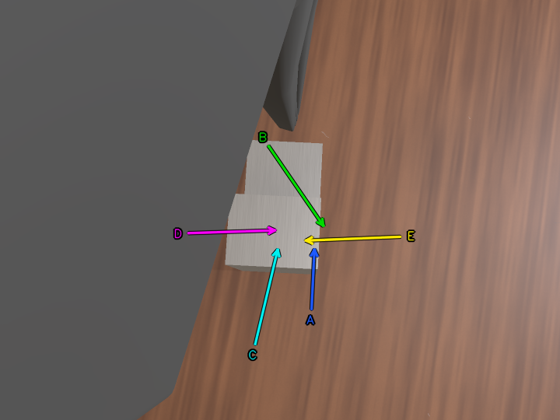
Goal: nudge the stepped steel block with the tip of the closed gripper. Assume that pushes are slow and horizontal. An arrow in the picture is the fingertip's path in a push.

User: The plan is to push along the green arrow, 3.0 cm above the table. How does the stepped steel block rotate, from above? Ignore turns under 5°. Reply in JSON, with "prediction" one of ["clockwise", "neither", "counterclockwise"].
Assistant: {"prediction": "clockwise"}
